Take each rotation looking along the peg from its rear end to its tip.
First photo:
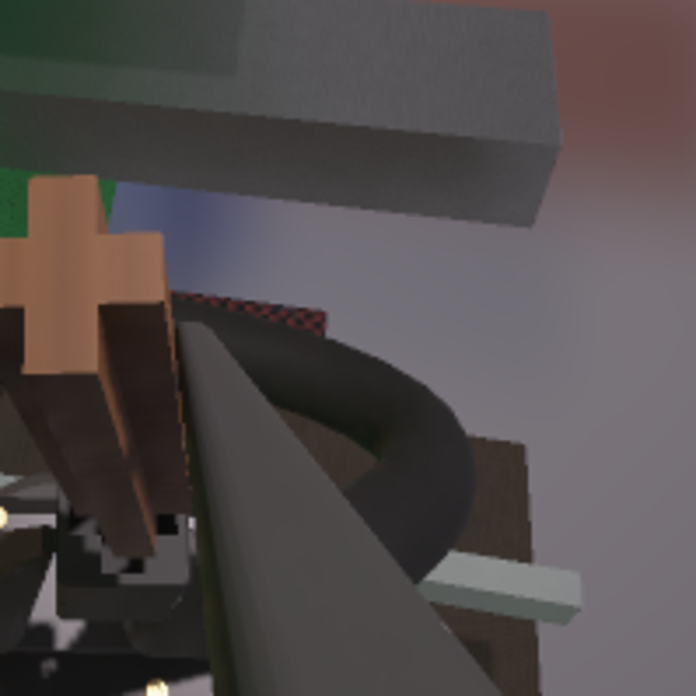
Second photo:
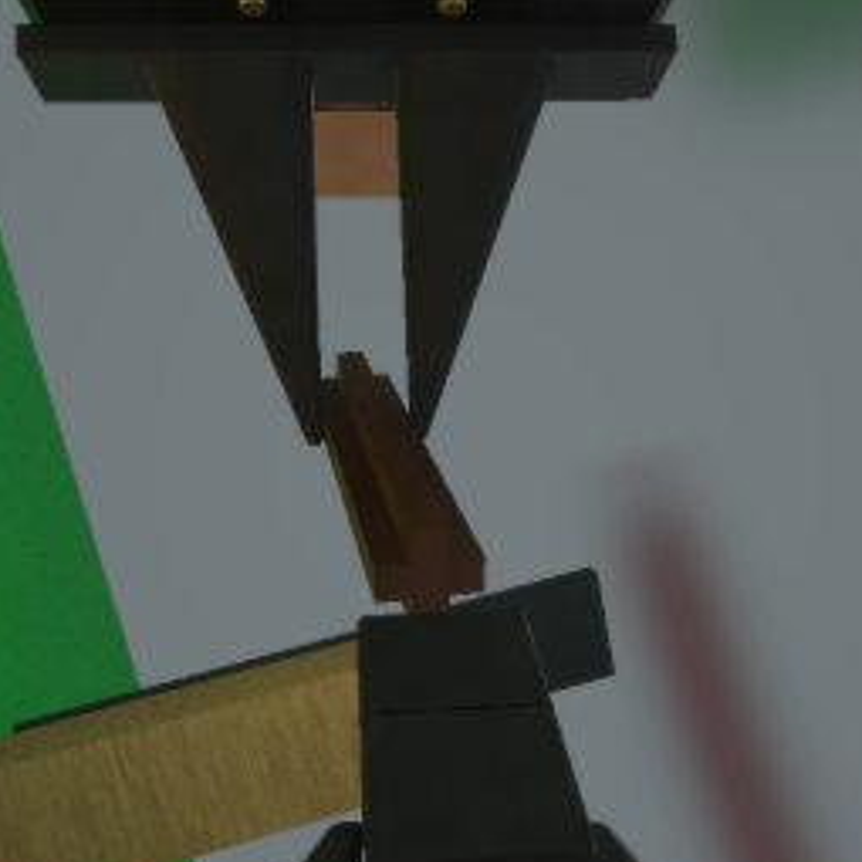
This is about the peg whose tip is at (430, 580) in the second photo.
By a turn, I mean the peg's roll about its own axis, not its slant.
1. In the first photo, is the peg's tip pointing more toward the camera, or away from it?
Away
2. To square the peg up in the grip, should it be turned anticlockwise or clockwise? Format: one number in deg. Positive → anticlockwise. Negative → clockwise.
0.0
